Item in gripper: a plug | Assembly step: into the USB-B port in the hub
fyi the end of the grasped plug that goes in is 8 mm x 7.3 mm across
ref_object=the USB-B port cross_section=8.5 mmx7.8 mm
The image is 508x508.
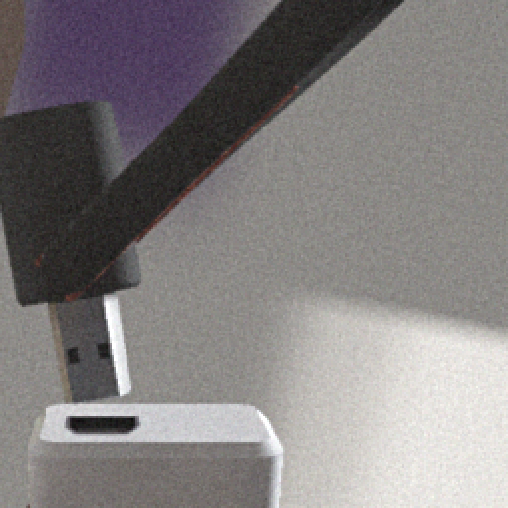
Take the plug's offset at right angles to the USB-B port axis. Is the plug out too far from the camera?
No

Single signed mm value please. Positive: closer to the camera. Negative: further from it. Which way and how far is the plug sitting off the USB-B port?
3.6

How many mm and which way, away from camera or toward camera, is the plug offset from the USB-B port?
3.6 mm toward the camera.

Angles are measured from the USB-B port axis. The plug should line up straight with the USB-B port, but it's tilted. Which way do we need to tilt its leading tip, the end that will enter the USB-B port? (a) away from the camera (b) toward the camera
a

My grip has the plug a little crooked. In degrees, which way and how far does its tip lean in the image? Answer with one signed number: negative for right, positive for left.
-9°
